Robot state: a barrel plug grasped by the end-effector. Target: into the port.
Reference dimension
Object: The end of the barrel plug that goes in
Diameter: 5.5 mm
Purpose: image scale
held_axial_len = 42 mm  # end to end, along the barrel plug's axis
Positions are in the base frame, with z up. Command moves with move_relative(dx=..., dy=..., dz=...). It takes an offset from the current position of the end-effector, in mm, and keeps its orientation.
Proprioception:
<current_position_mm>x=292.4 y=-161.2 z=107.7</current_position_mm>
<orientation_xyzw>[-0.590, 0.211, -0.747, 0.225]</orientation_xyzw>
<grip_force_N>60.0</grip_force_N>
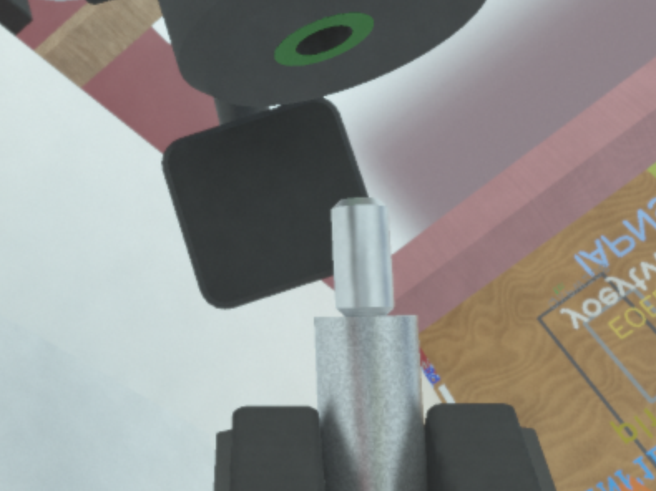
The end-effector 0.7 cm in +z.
move_relative(dx=0.0, dy=0.0, dz=7.0)
